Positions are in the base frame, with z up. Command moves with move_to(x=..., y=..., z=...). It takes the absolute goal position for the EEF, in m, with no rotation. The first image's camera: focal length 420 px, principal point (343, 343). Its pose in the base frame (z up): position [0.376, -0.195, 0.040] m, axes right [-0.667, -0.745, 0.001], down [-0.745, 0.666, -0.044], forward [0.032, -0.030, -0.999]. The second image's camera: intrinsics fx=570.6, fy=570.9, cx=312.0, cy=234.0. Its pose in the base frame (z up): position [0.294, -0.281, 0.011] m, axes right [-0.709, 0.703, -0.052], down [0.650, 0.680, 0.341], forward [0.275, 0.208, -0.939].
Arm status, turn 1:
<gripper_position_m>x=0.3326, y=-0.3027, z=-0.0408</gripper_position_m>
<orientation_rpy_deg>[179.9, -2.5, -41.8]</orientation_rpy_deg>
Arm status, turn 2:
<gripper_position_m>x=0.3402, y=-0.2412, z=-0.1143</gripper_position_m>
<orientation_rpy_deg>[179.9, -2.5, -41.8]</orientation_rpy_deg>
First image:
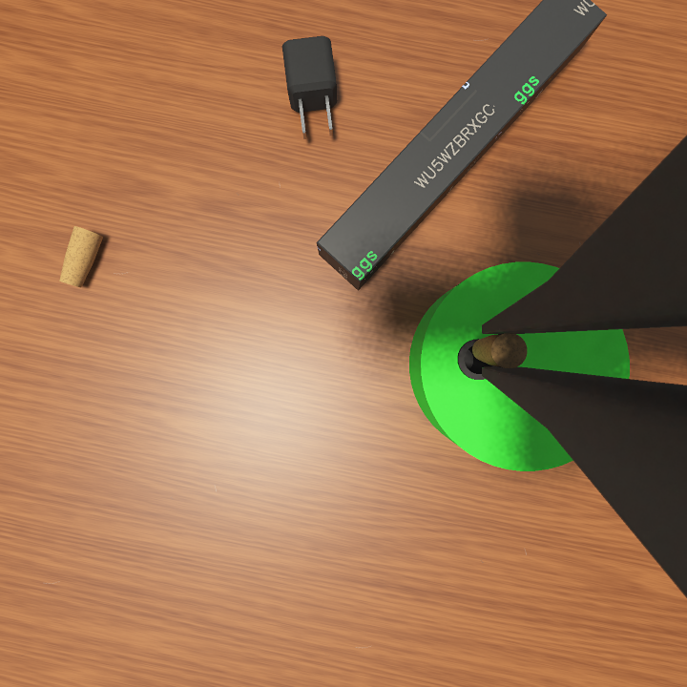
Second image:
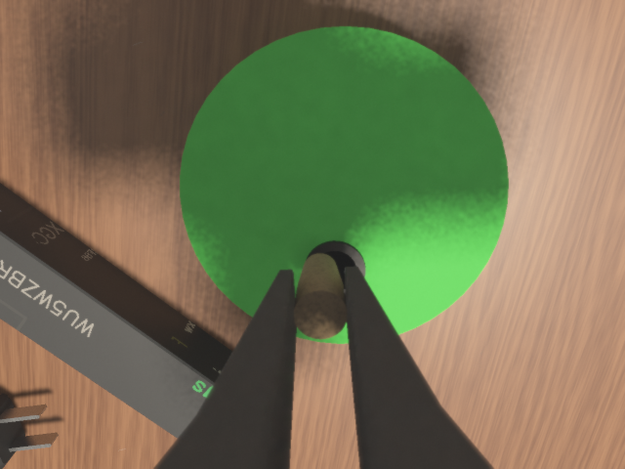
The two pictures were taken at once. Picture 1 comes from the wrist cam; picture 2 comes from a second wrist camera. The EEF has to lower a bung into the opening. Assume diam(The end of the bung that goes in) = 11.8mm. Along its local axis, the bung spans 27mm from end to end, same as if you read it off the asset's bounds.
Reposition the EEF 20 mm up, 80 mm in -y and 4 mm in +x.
move_to(x=0.3442, y=-0.3212, z=-0.0943)

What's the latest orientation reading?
[179.9, -2.5, -41.8]

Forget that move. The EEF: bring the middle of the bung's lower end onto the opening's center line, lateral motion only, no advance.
move_to(x=0.3382, y=-0.2375, z=-0.1143)
